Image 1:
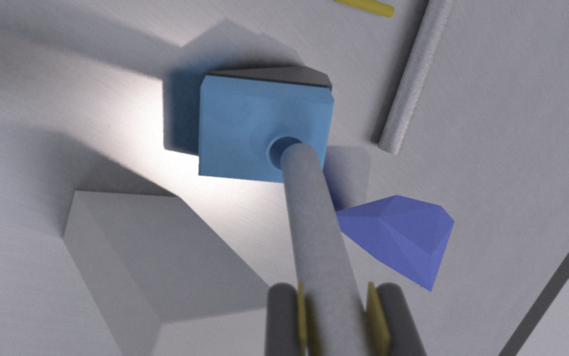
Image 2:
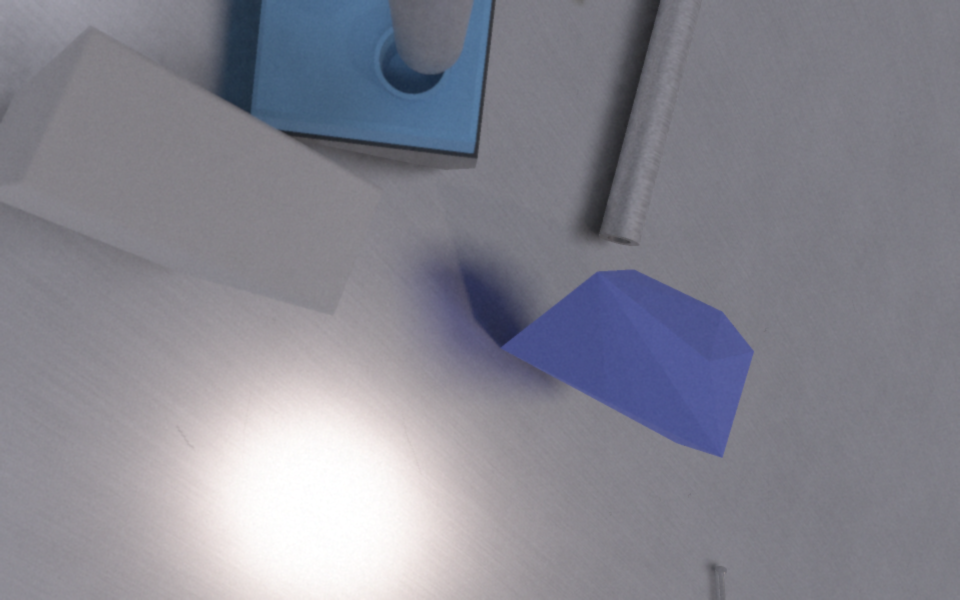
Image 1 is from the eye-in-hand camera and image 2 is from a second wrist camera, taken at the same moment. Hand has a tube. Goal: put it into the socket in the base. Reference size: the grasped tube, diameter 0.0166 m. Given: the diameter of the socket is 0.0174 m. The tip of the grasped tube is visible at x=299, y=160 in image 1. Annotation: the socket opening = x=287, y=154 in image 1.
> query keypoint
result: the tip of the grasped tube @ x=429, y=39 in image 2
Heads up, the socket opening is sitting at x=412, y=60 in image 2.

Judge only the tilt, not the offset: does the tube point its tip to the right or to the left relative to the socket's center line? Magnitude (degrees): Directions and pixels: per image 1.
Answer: 2° left
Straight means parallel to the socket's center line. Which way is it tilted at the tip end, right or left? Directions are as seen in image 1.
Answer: left
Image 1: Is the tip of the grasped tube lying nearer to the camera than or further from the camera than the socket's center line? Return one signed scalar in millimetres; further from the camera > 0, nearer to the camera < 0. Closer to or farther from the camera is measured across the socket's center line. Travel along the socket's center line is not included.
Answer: -1.5
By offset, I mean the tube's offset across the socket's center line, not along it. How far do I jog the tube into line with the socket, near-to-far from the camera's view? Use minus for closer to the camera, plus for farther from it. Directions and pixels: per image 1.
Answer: +1.5 mm
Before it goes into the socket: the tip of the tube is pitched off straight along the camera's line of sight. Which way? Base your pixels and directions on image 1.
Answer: Toward the lens
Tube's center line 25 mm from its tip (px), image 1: x=306, y=190
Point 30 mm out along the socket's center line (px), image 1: x=290, y=184
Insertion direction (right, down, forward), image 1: [-0.04, -0.45, 0.89]
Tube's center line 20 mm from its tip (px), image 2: x=430, y=17
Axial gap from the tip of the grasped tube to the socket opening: 11.6 mm
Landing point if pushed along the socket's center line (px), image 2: x=430, y=52
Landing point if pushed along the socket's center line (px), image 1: x=297, y=149
